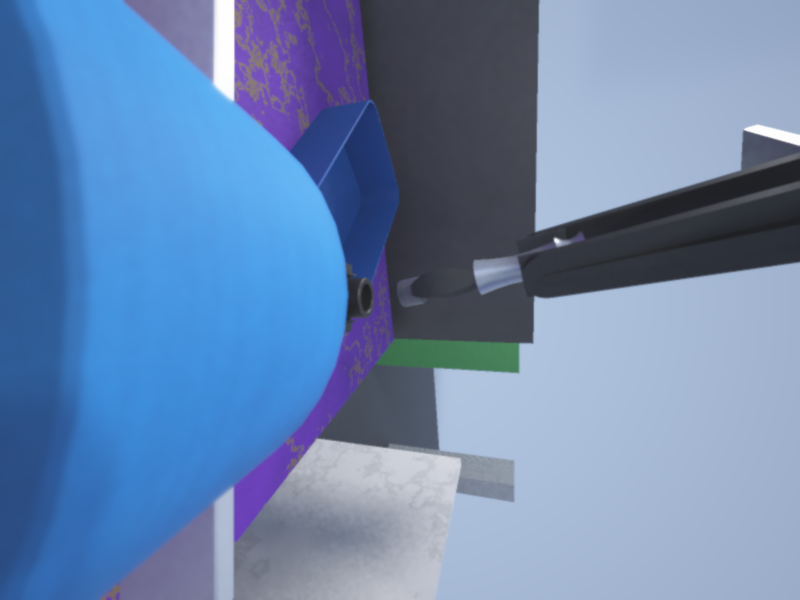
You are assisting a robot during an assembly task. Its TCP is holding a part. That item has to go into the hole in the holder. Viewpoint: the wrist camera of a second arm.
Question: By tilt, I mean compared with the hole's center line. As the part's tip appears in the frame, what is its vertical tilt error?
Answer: Tip tilted down

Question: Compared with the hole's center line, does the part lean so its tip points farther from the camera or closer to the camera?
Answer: farther

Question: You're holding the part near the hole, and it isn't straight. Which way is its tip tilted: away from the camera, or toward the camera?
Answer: away

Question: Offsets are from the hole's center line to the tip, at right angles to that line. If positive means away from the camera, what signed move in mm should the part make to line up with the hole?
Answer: -15.2 mm

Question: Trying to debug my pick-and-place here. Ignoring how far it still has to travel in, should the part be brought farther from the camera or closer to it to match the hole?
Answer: Closer

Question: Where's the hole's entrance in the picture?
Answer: (367, 297)

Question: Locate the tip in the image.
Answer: (402, 294)

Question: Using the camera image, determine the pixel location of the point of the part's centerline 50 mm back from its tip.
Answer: (502, 272)

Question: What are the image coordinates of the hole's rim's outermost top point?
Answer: (367, 283)

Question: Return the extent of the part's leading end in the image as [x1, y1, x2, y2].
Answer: [396, 281, 407, 306]

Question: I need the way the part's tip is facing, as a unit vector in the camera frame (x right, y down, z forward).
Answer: [-0.90, 0.19, 0.39]

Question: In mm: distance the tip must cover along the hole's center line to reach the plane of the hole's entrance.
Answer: 12.9 mm

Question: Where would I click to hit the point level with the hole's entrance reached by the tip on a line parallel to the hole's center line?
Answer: (378, 294)

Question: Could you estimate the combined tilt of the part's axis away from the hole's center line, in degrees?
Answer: 13°
